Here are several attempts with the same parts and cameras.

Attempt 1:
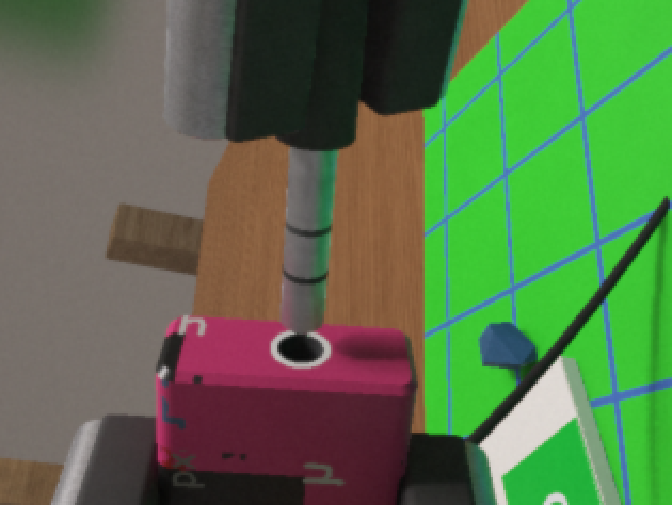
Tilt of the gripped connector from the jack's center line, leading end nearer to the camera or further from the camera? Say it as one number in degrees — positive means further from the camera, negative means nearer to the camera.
-0.1
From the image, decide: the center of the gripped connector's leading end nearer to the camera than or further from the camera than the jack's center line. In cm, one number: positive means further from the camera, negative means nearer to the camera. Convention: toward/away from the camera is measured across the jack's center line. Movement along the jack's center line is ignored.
0.02
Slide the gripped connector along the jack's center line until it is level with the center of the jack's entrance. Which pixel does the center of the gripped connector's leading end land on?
(300, 347)
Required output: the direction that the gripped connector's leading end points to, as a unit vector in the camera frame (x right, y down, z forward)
[-0.06, 0.91, 0.41]

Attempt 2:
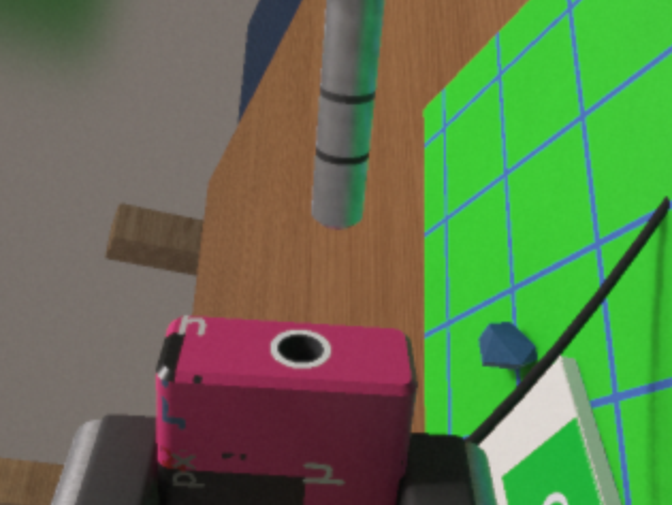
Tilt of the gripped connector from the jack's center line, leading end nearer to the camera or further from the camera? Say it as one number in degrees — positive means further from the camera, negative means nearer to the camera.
0.0
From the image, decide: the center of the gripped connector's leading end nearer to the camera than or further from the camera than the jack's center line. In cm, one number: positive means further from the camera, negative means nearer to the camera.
-0.91
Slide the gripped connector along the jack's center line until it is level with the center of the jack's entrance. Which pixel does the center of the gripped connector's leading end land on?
(321, 392)
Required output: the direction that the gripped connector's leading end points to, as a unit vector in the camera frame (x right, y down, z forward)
[-0.07, 0.91, 0.41]

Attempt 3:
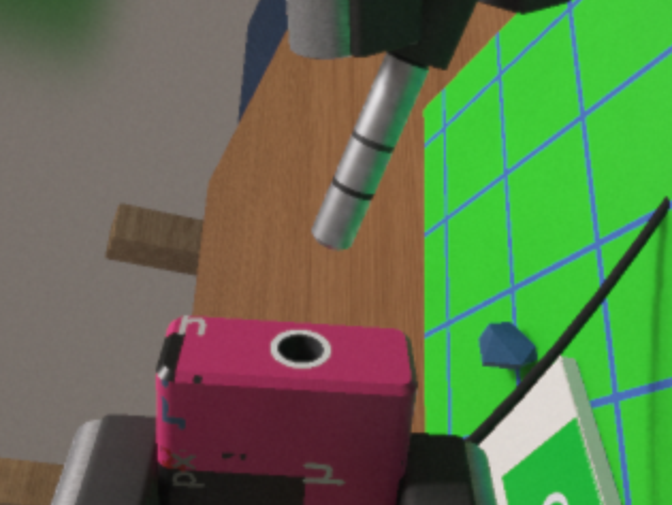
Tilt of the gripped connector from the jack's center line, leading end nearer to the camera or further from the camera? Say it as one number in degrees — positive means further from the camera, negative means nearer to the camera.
-7.0
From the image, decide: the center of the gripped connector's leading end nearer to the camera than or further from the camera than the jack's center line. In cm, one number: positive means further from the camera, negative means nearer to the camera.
0.61
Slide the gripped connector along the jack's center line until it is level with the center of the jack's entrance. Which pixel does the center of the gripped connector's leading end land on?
(322, 325)
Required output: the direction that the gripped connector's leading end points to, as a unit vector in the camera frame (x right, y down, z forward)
[-0.36, 0.89, 0.29]

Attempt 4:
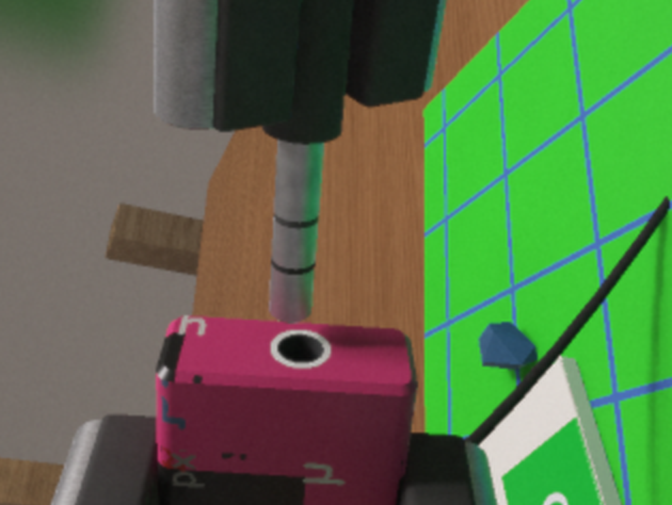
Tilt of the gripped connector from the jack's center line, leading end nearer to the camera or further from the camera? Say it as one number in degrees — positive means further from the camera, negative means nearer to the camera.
0.0
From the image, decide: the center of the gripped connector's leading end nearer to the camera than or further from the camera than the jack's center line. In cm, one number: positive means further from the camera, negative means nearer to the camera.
0.30
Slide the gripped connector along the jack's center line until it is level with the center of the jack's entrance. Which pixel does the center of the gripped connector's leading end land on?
(288, 335)
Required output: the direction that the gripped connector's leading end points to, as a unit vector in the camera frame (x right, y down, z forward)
[-0.07, 0.91, 0.41]

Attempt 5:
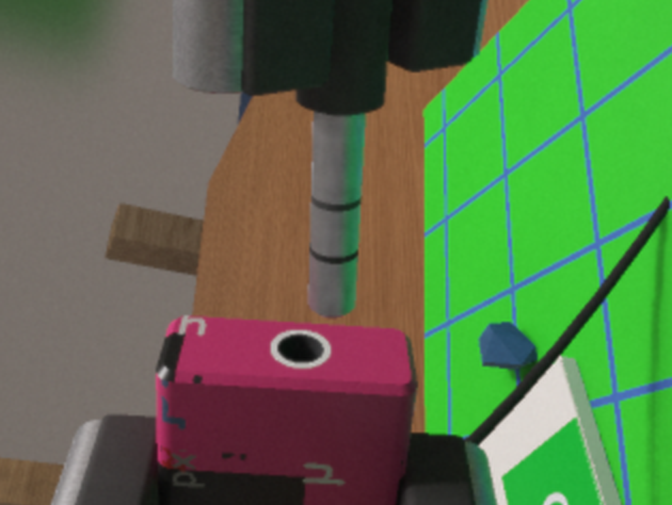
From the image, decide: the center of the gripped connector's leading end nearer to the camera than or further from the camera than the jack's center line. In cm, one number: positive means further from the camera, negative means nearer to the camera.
-0.57
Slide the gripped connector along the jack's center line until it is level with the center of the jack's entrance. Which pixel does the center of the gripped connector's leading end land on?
(325, 375)
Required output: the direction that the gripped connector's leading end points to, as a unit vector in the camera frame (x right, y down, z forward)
[-0.02, 0.91, 0.41]

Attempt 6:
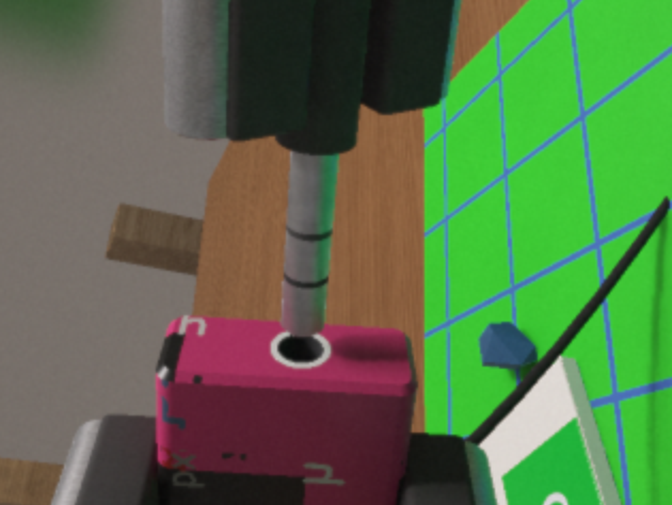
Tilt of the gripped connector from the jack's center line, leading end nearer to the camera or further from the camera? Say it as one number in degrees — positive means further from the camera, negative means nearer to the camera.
-0.1
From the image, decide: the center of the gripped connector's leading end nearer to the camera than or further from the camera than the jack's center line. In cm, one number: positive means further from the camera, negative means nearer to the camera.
0.00
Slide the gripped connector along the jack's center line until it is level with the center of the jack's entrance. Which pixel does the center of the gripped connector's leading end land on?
(300, 348)
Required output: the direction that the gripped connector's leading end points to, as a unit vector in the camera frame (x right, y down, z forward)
[-0.06, 0.91, 0.41]
